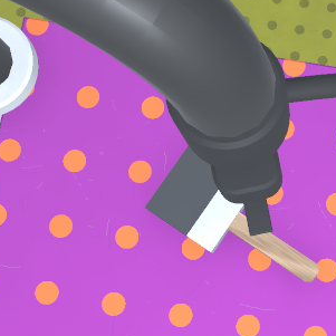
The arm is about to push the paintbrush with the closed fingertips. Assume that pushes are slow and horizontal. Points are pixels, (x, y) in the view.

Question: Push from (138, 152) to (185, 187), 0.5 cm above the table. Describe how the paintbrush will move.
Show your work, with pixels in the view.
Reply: In the view, it goes mostly right.
The center of mass is at (223, 214).
The push's line passes through the center of mass.
Pushing right, through the center of mass, slides it with almost no turn.
Answer: It slides along with almost no turn.
